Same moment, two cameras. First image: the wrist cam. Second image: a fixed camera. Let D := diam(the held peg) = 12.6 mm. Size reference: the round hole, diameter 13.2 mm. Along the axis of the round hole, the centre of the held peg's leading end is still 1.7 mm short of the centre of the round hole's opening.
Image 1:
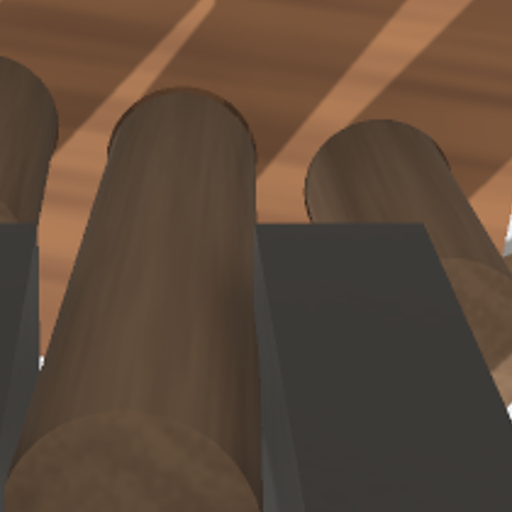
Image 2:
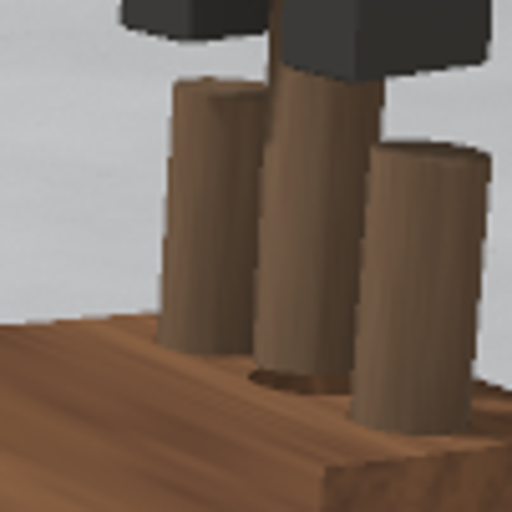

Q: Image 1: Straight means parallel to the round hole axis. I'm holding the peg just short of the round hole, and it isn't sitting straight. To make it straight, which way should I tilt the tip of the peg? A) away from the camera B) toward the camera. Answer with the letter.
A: B
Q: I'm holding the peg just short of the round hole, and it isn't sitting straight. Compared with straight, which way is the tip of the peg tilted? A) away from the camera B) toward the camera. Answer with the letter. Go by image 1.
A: A
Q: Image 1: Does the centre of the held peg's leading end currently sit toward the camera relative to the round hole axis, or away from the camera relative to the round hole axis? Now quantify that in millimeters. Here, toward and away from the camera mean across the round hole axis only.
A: 0 mm
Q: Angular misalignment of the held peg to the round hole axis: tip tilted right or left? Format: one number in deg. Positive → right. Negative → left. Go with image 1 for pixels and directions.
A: 4
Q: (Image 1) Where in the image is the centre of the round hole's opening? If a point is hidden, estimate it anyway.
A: [181, 159]
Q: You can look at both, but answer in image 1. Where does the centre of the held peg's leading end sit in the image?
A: [182, 163]
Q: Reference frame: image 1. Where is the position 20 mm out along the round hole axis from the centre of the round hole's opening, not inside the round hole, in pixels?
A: [188, 251]
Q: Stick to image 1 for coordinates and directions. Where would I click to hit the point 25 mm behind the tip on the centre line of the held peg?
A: [166, 273]
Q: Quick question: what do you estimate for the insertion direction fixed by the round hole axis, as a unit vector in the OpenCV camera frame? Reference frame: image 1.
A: [0.00, -0.17, 0.99]
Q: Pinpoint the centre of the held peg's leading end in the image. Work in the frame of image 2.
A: [311, 365]
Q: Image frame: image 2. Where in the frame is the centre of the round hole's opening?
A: [309, 380]
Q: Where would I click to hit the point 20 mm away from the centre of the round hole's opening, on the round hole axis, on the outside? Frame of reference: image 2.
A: [322, 200]
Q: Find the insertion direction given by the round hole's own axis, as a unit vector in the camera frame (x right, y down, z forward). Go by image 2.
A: [-0.11, 0.96, 0.26]
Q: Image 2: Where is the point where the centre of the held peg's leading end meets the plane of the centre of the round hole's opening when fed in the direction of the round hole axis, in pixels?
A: [310, 380]
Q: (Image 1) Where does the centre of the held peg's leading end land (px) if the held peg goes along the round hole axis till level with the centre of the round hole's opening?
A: [181, 157]
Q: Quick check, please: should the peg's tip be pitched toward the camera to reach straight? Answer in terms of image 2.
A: No
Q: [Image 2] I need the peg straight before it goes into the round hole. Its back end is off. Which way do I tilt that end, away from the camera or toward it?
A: Toward the camera.
